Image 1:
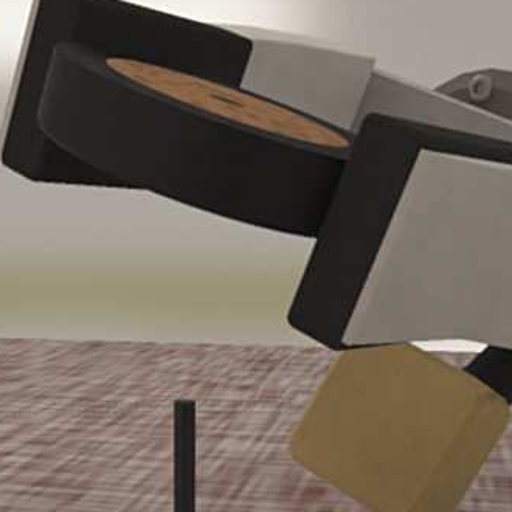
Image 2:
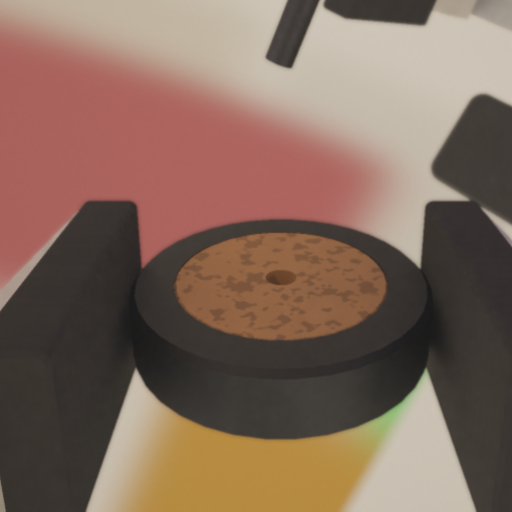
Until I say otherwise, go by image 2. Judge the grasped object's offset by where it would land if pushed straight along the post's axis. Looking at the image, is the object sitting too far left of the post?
No
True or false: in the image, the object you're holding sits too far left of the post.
False
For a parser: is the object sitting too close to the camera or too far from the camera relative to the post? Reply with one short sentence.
It is too far from the camera.
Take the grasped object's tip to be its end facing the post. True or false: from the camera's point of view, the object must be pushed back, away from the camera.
False
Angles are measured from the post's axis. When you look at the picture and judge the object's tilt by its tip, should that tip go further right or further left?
The tip should go further right.
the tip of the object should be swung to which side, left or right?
right
